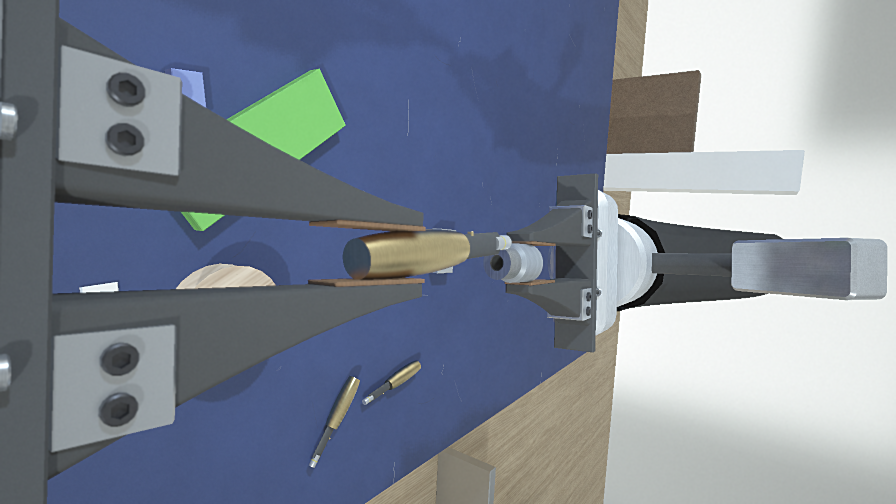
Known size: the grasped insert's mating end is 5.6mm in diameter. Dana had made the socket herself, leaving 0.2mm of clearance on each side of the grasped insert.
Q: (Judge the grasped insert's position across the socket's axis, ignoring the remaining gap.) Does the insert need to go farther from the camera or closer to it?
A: Farther from the camera, by 4.3 mm.
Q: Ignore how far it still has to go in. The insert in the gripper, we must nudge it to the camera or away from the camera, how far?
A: Away from the camera, 4.3 mm.
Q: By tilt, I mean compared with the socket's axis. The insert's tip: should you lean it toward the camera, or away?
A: toward
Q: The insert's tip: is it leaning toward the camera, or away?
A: away
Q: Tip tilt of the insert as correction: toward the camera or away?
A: As correction, the tip should be tilted 5° toward the camera.
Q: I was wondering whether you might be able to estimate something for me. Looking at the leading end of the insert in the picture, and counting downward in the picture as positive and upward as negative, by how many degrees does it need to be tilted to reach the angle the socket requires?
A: +5°
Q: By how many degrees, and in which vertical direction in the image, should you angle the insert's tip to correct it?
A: 5° down
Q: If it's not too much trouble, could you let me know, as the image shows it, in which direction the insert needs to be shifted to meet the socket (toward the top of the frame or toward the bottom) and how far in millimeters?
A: Toward the bottom of the frame, 8.4 mm
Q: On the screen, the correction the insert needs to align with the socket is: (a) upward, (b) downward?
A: (b) downward
